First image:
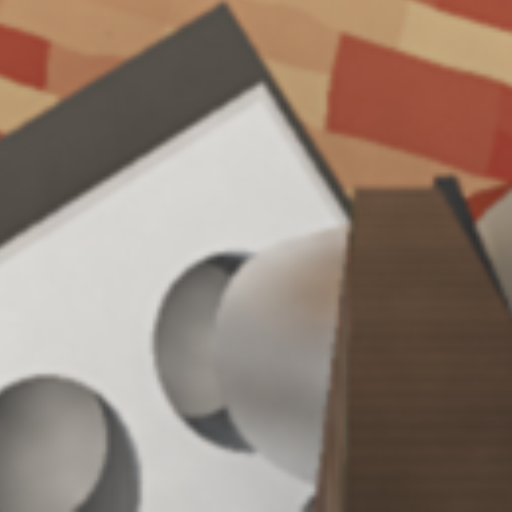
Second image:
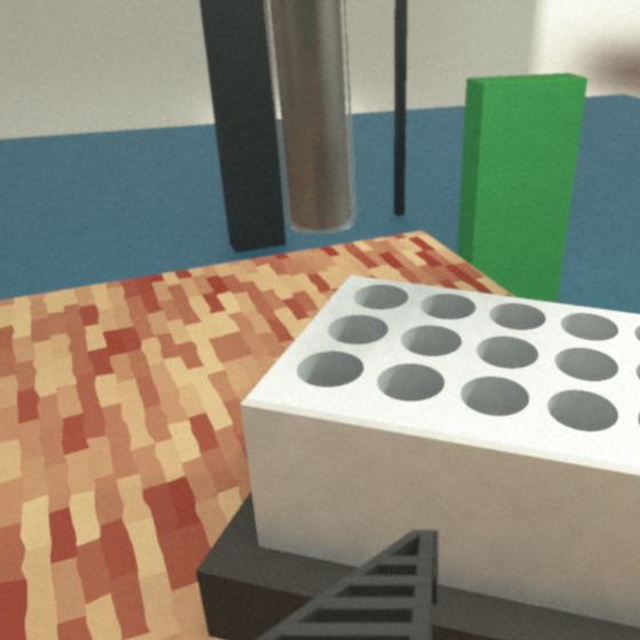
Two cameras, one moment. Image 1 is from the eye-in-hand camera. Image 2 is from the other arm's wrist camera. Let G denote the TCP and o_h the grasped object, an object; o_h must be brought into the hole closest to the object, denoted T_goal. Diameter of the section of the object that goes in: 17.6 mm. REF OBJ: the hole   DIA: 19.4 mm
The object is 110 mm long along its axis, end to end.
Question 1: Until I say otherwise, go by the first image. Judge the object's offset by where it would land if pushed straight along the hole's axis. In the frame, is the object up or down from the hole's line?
It's up from the line in the frame.
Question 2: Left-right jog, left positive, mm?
-0.8 mm
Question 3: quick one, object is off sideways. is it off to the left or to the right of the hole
to the left
